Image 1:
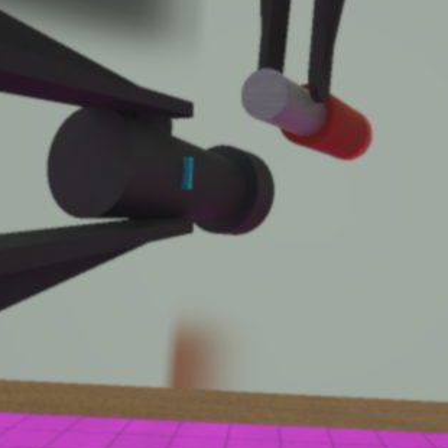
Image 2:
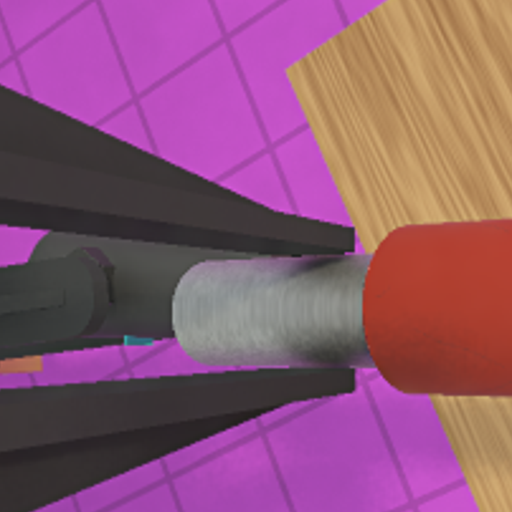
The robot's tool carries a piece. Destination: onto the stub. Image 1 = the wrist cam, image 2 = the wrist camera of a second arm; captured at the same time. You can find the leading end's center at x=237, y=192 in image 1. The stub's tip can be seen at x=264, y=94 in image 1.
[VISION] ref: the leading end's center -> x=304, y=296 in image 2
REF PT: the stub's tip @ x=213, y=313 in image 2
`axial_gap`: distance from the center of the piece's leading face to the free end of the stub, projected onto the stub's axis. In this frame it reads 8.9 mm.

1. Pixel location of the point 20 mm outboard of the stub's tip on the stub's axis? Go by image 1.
x=233, y=79
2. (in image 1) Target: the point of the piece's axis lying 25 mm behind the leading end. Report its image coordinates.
x=186, y=182
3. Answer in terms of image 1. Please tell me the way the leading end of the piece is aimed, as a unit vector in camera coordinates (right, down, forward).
[0.42, 0.10, 0.90]
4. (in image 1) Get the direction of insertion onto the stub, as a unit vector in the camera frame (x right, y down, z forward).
[0.35, 0.03, 0.93]
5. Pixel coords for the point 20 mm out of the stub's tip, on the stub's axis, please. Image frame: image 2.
x=121, y=315
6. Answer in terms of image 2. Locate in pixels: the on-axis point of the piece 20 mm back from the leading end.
x=218, y=290
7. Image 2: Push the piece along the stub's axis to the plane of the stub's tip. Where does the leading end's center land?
x=342, y=295
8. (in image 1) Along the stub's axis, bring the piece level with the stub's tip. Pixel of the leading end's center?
x=250, y=194
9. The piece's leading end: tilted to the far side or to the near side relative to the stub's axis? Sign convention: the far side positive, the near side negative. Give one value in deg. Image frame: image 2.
4
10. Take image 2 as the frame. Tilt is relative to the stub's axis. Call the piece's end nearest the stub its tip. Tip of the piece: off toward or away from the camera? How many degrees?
Away, 4°
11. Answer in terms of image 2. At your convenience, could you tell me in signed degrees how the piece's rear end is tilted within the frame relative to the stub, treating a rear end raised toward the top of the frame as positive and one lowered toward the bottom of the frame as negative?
+4°
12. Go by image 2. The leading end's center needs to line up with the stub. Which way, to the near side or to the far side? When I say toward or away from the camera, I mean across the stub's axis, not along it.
near side
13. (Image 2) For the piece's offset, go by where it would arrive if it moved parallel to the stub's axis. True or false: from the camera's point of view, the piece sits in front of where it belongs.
False
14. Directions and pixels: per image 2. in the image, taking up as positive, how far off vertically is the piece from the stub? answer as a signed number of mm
+2.5 mm
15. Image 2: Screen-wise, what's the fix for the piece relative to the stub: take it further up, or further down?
Take it further down on the screen.
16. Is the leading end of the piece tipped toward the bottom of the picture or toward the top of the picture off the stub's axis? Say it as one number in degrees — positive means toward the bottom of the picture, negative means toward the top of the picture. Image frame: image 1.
3
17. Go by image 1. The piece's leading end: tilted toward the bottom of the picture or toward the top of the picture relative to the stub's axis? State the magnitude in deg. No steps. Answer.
down, 3°
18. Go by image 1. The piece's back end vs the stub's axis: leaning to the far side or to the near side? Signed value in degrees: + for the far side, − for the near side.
5
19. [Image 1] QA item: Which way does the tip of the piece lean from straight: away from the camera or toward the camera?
The tip leans 5° toward the camera.
